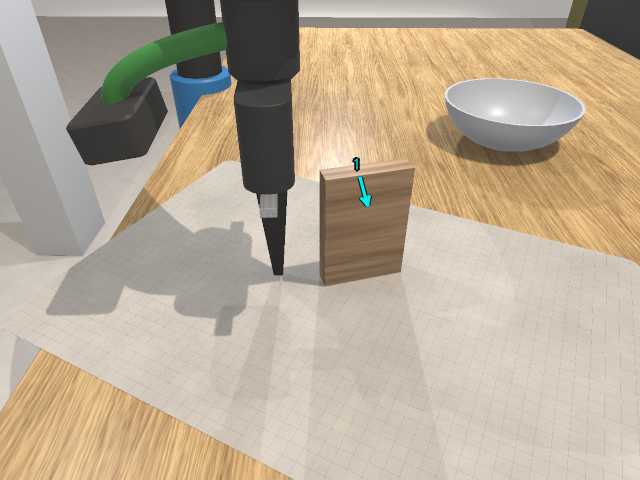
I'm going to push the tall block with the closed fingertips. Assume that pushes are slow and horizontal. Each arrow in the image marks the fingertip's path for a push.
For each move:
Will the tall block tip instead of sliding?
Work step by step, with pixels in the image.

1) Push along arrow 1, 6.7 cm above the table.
Center of mass: (363, 225)
Path: (360, 177) to (367, 204)
The push is 6.7 cm up, and the edge of the base is 0.8 cm past the center of mass.
Tipping takes table friction over about 0.1, and most tables have more.
Answer: Yes
